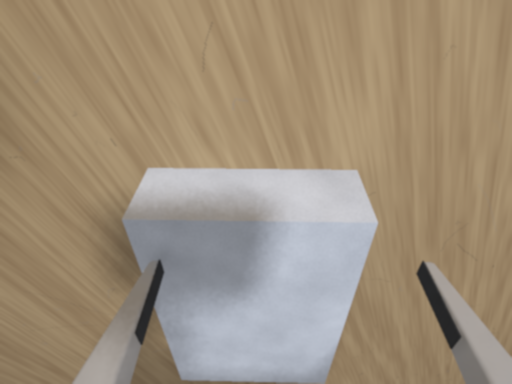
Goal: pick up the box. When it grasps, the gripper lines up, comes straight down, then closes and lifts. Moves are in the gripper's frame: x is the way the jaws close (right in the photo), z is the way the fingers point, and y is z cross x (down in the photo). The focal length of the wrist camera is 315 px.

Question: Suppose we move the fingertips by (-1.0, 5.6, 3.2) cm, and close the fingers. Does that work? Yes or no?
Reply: No

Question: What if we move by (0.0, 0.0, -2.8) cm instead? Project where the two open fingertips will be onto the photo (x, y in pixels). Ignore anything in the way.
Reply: (142, 329) and (449, 333)

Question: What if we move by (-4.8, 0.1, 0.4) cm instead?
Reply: (57, 259) and (302, 260)
